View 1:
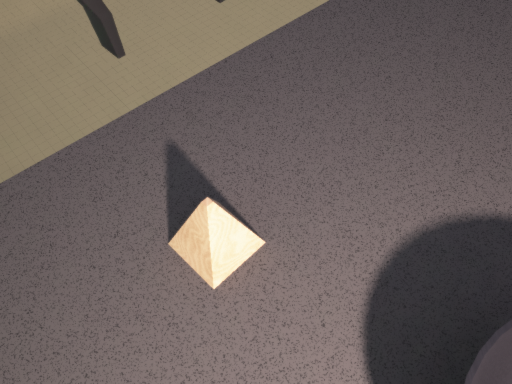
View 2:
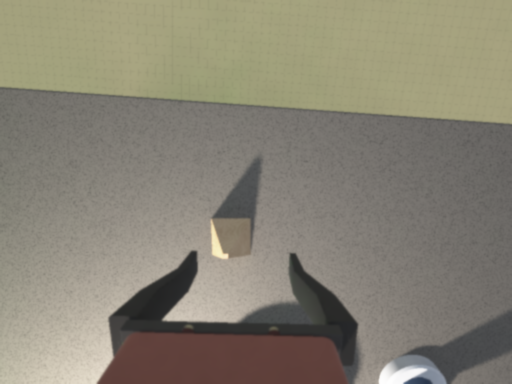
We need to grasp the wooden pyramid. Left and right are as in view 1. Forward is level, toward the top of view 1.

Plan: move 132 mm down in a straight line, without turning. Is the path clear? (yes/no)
yes
